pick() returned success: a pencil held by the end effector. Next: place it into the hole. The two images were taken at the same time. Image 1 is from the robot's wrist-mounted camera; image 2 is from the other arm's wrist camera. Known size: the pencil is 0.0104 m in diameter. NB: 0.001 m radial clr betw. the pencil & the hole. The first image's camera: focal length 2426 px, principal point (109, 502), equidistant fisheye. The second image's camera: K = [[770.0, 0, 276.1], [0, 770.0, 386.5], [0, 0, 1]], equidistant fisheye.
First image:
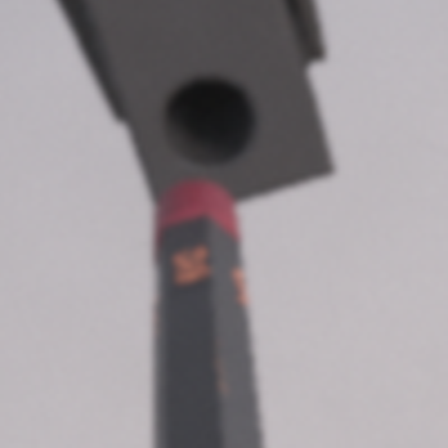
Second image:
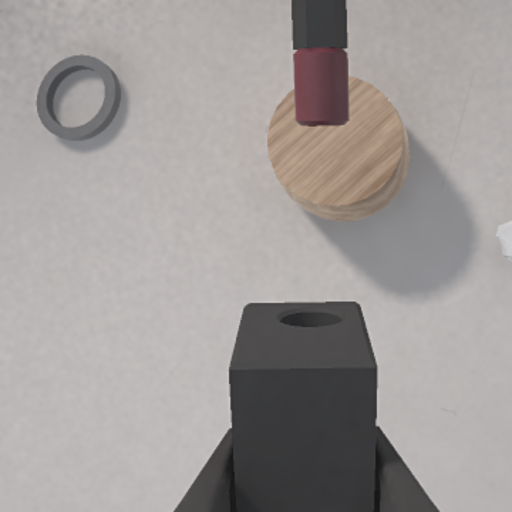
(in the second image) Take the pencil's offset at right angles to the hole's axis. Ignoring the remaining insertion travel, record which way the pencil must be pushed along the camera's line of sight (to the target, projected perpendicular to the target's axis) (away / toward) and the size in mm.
Toward, 2.3 mm

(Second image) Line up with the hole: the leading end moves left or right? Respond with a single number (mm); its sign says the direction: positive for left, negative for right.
2.9
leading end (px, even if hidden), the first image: (195, 220)
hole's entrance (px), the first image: (208, 123)
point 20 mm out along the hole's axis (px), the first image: (210, 159)
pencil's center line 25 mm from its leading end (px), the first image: (198, 280)
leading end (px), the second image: (322, 125)
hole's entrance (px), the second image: (311, 316)
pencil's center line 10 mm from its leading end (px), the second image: (321, 74)
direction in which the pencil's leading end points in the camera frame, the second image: [0.03, 0.93, 0.37]
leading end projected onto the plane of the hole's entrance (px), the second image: (325, 313)
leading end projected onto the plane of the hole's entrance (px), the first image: (193, 145)
